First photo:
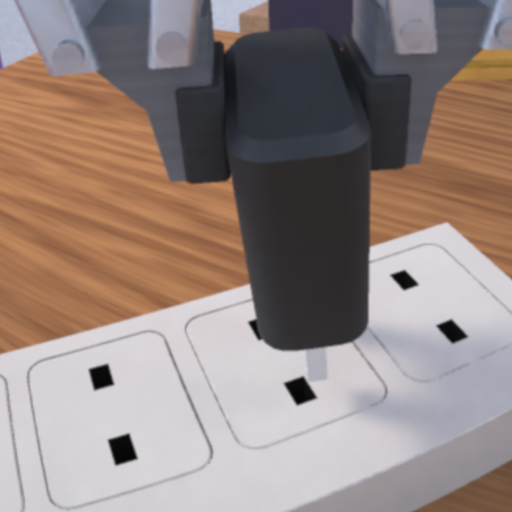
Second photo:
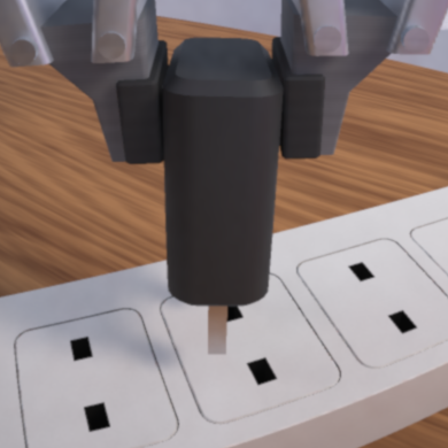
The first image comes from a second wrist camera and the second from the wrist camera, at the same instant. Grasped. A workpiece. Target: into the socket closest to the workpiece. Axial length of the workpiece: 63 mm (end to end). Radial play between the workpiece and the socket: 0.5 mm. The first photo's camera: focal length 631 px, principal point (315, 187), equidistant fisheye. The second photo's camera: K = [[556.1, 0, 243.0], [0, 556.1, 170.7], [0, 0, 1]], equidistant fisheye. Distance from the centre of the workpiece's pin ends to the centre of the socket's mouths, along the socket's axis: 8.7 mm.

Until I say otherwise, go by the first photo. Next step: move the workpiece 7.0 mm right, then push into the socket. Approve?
Not yet. That move goes the wrong way. Tilt the workpiece's top 3° right and 7° away from the camera, pivoting on its lower end. Twist it 18° counterclockwise, as seen from its top. Move the workpiece 7.0 mm left. Then slide it straight in.
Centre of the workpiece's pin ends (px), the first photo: (309, 330)
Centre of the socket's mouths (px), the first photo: (280, 357)
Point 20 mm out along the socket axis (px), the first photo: (276, 293)
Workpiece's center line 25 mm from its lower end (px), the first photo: (302, 250)
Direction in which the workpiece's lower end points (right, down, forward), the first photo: [0.05, 0.78, 0.63]
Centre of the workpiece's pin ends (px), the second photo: (216, 315)
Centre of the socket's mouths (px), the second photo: (245, 339)
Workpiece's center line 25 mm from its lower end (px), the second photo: (217, 228)
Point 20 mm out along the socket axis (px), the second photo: (244, 282)
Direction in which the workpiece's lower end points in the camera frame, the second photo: [-0.04, 0.91, 0.42]
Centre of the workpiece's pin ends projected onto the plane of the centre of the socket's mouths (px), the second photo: (217, 339)
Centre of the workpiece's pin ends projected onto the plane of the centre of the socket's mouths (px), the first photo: (310, 356)
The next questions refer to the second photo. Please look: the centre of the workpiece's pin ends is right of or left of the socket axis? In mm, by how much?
6.9 mm left
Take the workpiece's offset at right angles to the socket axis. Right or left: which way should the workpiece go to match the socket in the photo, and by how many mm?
Right, 6.9 mm
